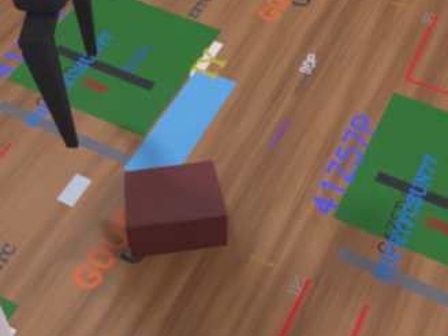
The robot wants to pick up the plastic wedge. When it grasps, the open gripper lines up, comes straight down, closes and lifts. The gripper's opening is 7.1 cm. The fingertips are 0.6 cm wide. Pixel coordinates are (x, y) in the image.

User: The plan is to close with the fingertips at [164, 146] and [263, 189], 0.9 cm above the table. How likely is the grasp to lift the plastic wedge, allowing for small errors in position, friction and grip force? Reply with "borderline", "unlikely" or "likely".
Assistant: unlikely
